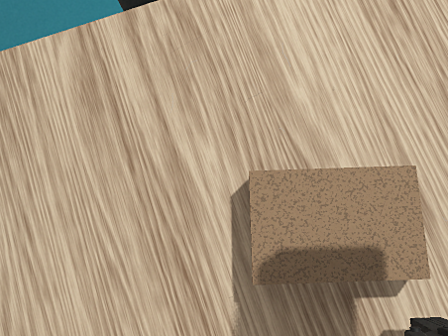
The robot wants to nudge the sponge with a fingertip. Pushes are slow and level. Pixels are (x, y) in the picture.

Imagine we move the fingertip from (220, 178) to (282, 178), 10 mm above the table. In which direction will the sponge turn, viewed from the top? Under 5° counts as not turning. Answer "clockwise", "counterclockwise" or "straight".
clockwise

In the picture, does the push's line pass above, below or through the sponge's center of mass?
Above it

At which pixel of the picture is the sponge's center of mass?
(332, 224)

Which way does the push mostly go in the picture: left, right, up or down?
right
